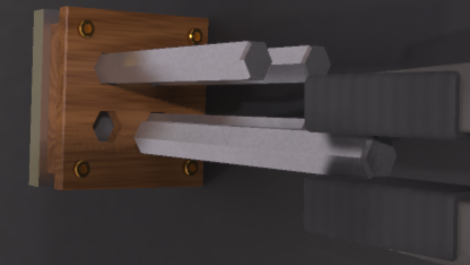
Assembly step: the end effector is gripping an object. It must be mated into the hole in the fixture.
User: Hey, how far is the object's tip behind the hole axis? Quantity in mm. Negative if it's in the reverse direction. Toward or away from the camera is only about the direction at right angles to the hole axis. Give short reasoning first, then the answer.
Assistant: Leading end at [147, 136], hole at [107, 126]
Gap along the axis ≈ 14.3 mm
Pushed straight in, it lands at [110, 133]
Its miss has a component of 3.9 px away from the viewer
Scale that way ≈ 3.17 px/mm
Offset = 3.9 / 3.17 = 1.2 mm
Answer: 1.2
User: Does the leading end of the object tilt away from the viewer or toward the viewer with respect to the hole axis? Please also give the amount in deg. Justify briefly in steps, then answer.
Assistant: If it were straight, the object would be seen about 40° from end-on
It's seen about 40° from end-on
Its back end leans 40 - 40 = 0°
Answer: 0°
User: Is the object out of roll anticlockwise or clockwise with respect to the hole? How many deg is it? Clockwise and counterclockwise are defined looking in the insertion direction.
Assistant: 2° anticlockwise
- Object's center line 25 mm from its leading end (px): [226, 143]
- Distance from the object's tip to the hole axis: 2.2 mm
